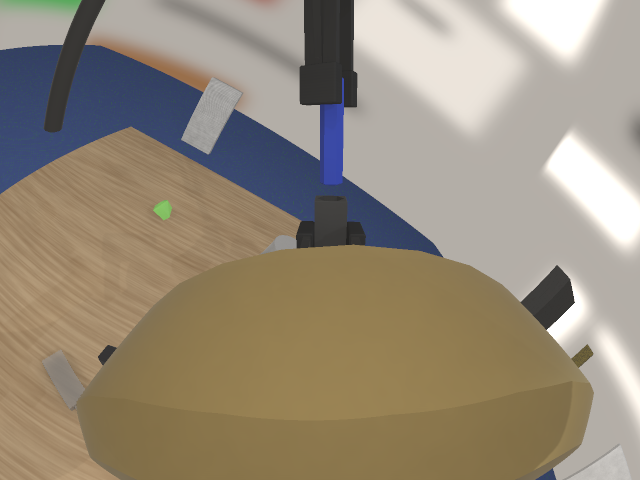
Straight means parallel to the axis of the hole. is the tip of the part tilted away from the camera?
yes
